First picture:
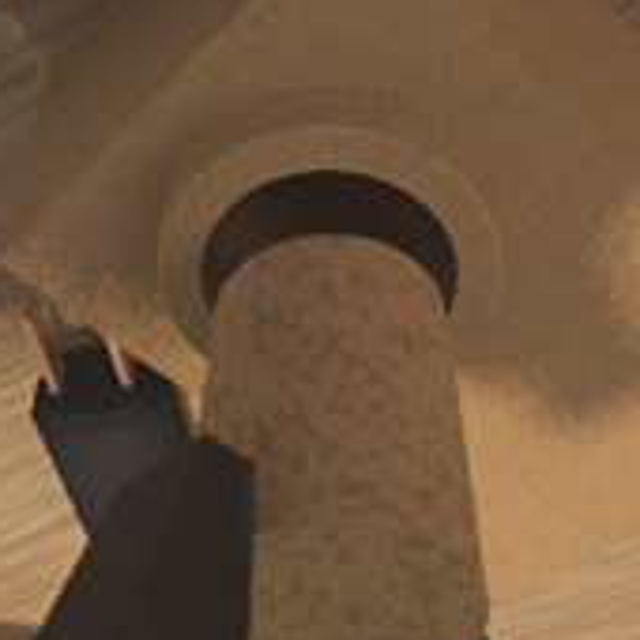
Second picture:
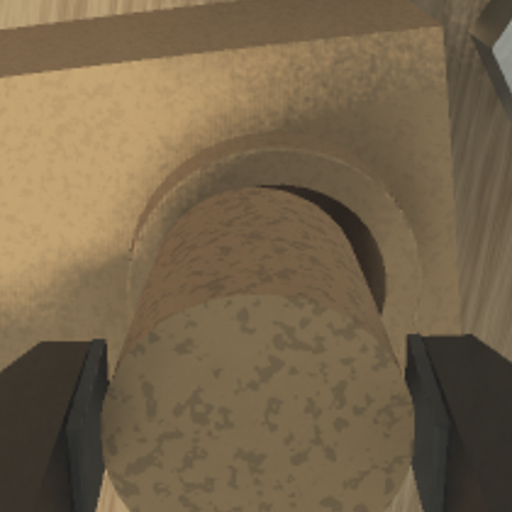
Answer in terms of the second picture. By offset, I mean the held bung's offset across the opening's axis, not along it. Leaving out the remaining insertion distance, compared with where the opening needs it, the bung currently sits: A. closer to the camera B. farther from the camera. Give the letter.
A

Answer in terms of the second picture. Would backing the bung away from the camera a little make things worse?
No

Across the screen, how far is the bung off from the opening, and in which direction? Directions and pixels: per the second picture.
3 mm to the left

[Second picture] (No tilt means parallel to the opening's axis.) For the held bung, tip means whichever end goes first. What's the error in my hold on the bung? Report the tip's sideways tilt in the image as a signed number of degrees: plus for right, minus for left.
3°

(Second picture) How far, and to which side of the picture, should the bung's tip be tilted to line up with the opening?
3° to the left
